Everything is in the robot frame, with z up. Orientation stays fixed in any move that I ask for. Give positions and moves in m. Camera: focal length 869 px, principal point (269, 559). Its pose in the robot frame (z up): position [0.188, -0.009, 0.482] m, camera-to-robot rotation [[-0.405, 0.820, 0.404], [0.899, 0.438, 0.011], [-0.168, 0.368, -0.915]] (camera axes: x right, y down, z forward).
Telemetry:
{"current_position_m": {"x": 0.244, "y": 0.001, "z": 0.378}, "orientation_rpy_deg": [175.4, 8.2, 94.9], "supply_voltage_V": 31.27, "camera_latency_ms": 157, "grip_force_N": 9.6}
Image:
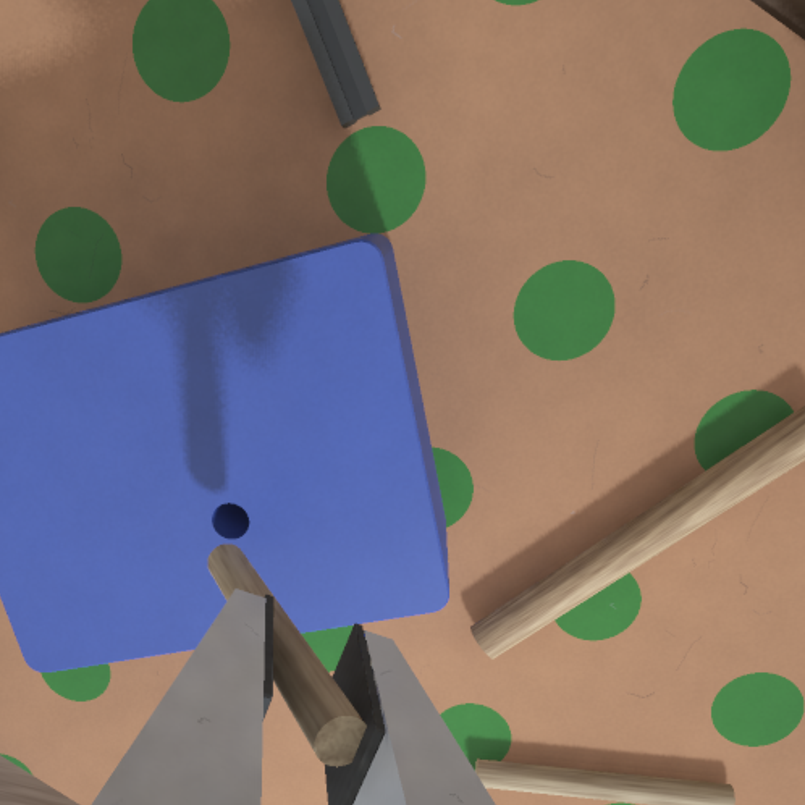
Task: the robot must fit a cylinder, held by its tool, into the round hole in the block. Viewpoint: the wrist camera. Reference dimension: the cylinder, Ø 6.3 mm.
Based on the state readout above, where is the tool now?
{"x": 0.244, "y": 0.001, "z": 0.378}

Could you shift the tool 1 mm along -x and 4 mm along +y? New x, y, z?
{"x": 0.243, "y": 0.005, "z": 0.378}
